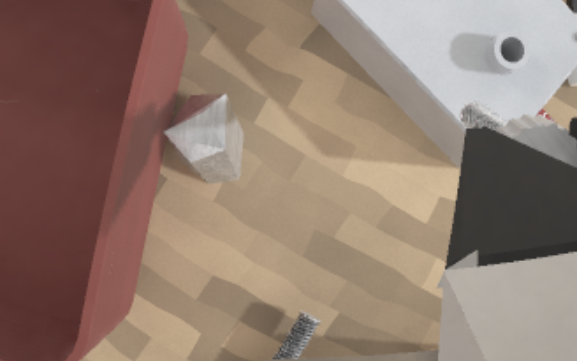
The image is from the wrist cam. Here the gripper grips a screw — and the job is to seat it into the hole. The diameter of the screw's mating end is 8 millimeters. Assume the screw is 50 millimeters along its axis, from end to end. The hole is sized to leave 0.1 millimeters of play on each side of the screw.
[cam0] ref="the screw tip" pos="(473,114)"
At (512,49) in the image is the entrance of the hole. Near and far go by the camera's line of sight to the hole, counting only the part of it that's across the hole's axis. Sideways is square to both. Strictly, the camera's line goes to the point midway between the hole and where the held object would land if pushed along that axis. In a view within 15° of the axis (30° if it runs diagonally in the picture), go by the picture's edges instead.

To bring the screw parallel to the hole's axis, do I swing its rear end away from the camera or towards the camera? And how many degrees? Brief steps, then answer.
Tip at (473,114)
10 mm back along its center line: (483,122)
If it were straight, that would be at (486,108)
The difference has a component of 7.4 px towards the camera
At about 3.61 px/mm, that's 7.4 / 3.61 = 2.0 mm
Its rear end leans asin(2.0 / 10) = 12° that way, so its tip points away from the camera
Answer: 12° away
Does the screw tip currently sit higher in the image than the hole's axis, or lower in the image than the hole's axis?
lower
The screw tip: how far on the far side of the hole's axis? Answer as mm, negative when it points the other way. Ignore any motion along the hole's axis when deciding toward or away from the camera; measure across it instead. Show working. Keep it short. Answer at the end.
Tip at (473,114), hole at (512,49)
Gap along the axis ≈ 13.6 mm
Pushed straight in, it lands at (458,120)
Its miss has a component of 79.7 px towards the camera
Scale that way ≈ 3.06 px/mm
Offset = 79.7 / 3.06 = 26.0 mm
Answer: -26.0
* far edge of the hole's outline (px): (522,44)
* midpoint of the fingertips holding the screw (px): (527,159)
